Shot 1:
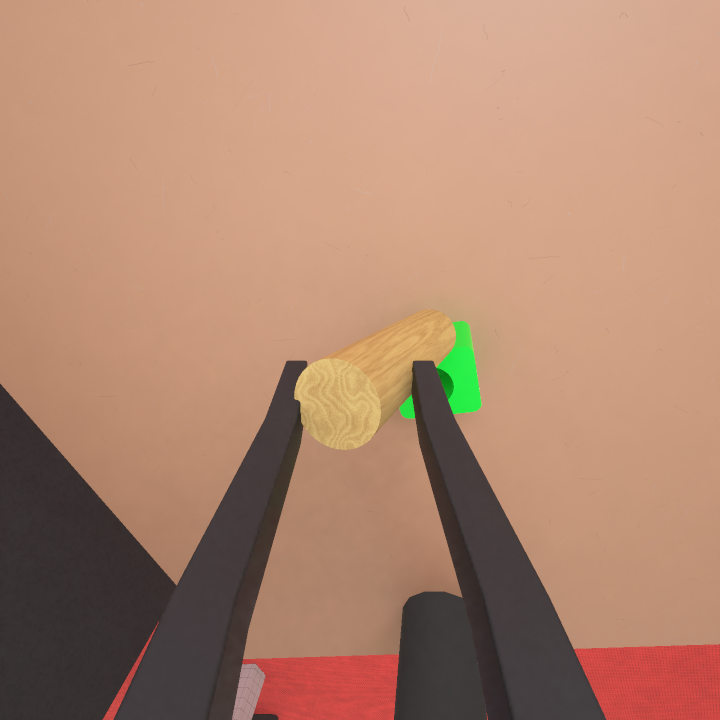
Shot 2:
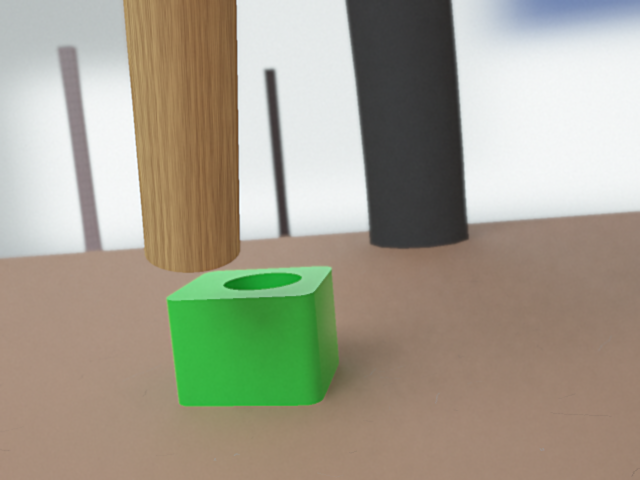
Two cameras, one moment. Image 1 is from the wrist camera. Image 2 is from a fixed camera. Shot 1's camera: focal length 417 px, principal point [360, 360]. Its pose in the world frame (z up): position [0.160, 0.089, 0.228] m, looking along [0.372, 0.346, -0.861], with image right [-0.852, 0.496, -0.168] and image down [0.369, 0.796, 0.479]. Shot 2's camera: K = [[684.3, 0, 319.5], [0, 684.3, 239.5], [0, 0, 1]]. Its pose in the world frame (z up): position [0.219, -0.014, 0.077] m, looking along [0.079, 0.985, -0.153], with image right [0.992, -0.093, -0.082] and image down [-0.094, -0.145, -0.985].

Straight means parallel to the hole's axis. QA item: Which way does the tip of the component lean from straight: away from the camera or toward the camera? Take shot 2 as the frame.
The tip leans 19° away from the camera.
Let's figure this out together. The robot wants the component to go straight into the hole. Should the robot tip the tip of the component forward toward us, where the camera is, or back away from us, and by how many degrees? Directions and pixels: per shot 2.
Forward toward us, 19 degrees.
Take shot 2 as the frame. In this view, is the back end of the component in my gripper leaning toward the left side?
No
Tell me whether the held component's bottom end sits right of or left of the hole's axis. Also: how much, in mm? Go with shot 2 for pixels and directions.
Left, 18.6 mm
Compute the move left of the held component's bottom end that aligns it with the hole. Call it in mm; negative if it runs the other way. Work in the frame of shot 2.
-18.6
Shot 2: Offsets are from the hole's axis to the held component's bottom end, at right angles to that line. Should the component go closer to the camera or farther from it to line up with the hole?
Farther
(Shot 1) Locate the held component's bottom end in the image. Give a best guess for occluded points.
[429, 335]
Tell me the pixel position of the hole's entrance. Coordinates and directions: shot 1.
[430, 386]
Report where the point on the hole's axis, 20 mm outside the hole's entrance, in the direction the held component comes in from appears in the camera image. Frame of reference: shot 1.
[429, 408]
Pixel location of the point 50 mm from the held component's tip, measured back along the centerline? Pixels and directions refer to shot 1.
[395, 360]
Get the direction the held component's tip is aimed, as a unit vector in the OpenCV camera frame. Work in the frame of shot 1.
[0.39, -0.23, 0.89]
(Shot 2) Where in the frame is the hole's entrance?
[262, 281]
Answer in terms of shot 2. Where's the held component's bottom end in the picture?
[193, 249]
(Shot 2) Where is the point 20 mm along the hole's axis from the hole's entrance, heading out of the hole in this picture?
[256, 218]
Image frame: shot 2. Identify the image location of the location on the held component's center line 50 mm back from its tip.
[183, 53]
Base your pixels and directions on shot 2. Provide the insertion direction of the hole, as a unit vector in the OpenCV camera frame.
[0.08, 0.98, 0.15]
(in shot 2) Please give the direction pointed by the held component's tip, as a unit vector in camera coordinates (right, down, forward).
[-0.04, 0.89, 0.45]
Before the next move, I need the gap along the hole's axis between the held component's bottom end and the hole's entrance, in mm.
17.5 mm
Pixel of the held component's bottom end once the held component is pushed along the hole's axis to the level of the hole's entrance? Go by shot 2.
[200, 314]
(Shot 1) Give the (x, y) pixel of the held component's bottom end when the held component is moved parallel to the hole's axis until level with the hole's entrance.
[430, 320]
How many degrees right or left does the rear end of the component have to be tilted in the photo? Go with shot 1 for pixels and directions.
13° right.
